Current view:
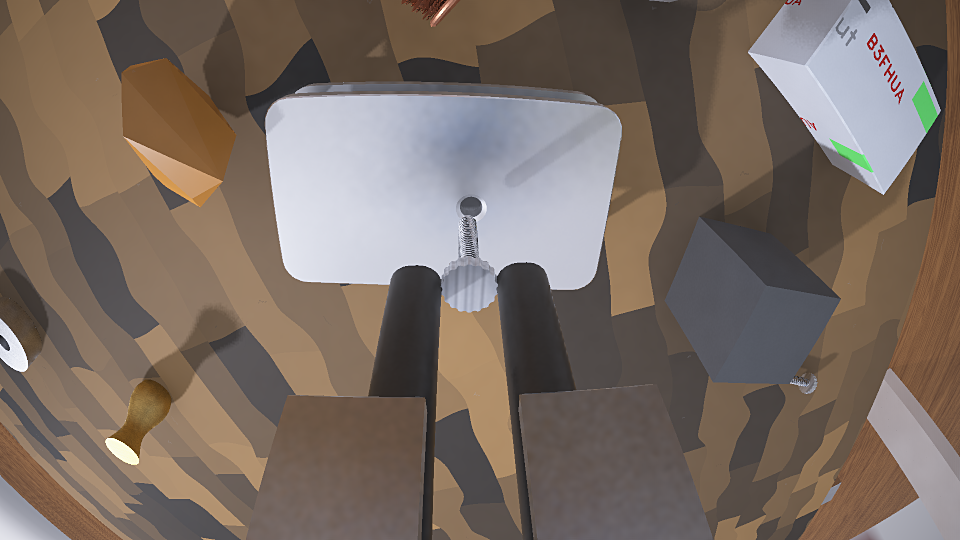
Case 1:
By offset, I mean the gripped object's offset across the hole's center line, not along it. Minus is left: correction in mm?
1.1 mm

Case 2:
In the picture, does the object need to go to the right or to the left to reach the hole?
It needs to go to the right.

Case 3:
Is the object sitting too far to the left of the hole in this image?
Yes

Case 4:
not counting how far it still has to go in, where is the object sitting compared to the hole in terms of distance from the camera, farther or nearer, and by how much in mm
farther, 0.9 mm

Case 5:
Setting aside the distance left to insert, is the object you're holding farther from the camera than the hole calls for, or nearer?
Farther
